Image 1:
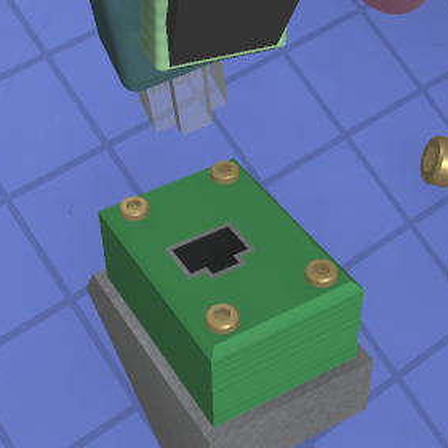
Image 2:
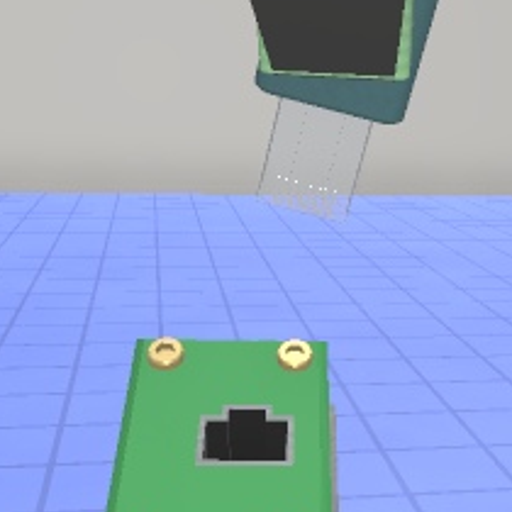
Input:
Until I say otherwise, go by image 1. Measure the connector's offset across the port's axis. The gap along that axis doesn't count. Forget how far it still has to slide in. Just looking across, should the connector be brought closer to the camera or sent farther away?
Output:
farther away
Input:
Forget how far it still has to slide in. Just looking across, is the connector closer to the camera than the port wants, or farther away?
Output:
closer
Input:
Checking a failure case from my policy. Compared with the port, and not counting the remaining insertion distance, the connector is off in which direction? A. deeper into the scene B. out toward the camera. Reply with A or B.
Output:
B
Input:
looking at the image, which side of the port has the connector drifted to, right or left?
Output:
left
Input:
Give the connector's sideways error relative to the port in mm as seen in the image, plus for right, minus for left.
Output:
-3 mm
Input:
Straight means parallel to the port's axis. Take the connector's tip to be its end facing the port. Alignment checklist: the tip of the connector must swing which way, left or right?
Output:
left
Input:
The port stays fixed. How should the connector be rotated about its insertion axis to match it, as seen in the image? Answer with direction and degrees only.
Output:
counterclockwise 8 degrees
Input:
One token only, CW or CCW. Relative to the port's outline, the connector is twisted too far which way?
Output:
CW
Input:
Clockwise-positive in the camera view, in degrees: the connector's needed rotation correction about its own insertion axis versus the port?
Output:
-8°
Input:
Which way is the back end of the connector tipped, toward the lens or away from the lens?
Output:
Toward the lens
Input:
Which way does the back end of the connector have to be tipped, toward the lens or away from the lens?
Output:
Away from the lens
